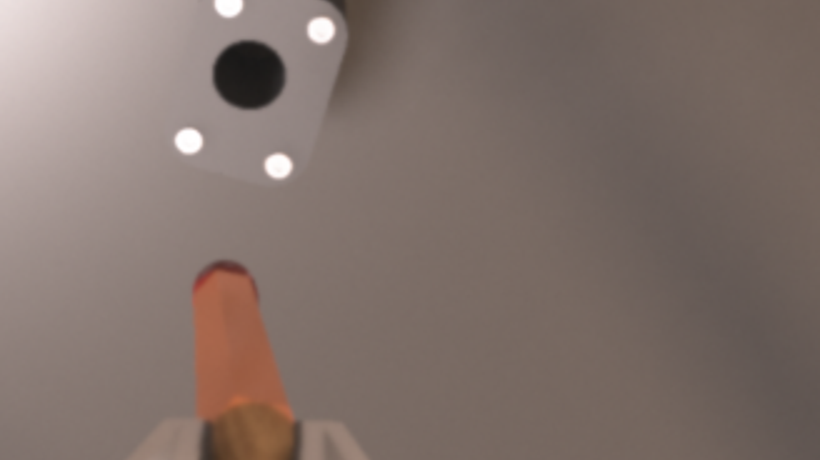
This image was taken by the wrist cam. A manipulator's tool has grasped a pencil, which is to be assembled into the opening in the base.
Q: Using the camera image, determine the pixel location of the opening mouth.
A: (249, 75)

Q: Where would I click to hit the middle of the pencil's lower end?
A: (224, 290)

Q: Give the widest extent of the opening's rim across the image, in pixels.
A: 75 px

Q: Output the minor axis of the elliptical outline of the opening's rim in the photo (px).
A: 70 px

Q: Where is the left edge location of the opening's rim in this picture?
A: (212, 69)

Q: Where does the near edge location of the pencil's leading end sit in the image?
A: (227, 266)

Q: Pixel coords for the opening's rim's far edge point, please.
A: (243, 109)

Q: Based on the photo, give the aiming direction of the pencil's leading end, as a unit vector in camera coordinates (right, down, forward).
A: [-0.09, 0.03, 1.00]

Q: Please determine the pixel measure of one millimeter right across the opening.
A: 5.3

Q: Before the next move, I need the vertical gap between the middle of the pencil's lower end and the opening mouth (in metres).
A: 0.0638 m

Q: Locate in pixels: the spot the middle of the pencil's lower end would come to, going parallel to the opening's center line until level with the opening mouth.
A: (248, 128)

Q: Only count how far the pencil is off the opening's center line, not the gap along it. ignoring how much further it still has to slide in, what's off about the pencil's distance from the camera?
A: it's too far

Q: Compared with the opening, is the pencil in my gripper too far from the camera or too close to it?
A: It's too far from the camera.

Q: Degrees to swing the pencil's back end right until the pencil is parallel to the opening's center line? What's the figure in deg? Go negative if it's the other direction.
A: -3

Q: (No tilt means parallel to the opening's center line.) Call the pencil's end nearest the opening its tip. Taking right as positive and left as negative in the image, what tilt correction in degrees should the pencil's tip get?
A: 3°

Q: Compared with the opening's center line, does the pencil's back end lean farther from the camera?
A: no

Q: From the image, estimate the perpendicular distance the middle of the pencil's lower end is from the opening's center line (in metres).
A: 0.0109 m

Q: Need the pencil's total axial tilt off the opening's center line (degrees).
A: 20°
